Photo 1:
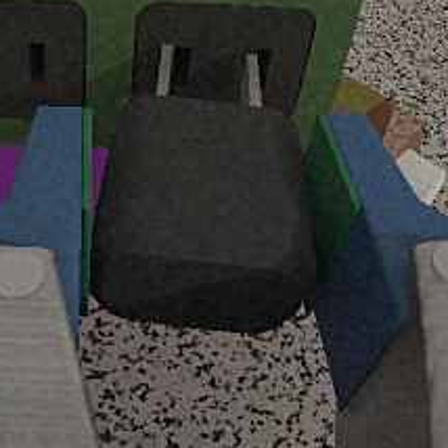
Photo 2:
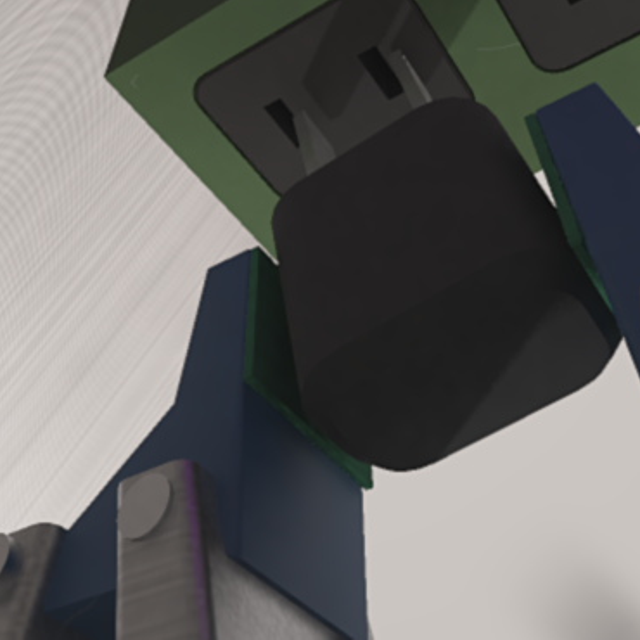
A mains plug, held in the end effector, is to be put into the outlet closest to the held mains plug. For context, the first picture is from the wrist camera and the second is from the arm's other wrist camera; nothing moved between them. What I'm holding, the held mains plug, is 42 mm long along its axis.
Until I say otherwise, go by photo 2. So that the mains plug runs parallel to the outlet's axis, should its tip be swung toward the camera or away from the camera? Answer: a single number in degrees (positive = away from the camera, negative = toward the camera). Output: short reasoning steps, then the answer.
Tip at (358, 101)
30 mm back along its center line: (426, 274)
If it were straight, that would be at (378, 296)
The difference has a component of 15.9 px toward the camera
At about 8.07 px/mm, that's 15.9 / 8.07 = 2.0 mm
Its back end leans asin(2.0 / 30) = 4° that way, so its tip points away from the camera
Answer: -4
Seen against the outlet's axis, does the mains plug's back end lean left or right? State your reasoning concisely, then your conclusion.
Tip at (358, 101)
30 mm back along its center line: (426, 274)
If it were straight, that would be at (378, 296)
The difference has a component of 49.3 px right
At about 11.77 px/mm, that's 49.3 / 11.77 = 4.2 mm
Its back end leans asin(4.2 / 30) = 8° that way, so its tip points left
Answer: Right
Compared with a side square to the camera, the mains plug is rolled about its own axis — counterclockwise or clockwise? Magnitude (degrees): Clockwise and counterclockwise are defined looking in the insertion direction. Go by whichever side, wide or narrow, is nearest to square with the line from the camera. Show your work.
Across its tip, its midline runs from (307, 134) to (411, 67)
Square to the camera, that would run from (301, 124) to (417, 78)
So it's rolled about 13° counterclockwise
Answer: Counterclockwise, 13°
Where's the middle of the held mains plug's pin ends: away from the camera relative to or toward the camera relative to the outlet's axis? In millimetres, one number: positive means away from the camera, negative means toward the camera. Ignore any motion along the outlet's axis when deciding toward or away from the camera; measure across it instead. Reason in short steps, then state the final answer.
Photo 2: tip at (358, 101), outlet at (334, 99)
Photo 1: tip at (207, 65), outlet at (221, 67)
Let g be the gap along the axis, d the offset away from photo 2's camera, and s the offset to the right in photo 2
s ≈ 2.8 mm
In photo 2 it looks 0.4 mm out along the axis: 0.56 g + 0.83 d - 0.02 s = 0.4
In photo 1 it looks -0.8 mm out along the axis: 0.6 g - 0.54 d - 0.6 s = -0.8
Solving: g = 1.2 mm, d = -0.3 mm
Answer: -0.3
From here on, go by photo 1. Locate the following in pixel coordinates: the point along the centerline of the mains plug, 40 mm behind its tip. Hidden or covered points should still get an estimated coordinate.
(198, 278)
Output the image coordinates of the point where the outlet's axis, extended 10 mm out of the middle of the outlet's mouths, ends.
(232, 107)
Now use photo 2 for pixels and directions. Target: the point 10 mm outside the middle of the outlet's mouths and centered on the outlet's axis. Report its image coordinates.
(337, 151)
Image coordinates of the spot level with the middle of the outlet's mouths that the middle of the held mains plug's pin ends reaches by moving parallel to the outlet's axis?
(358, 95)
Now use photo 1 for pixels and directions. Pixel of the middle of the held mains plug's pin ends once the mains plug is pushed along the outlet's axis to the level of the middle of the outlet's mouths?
(206, 61)
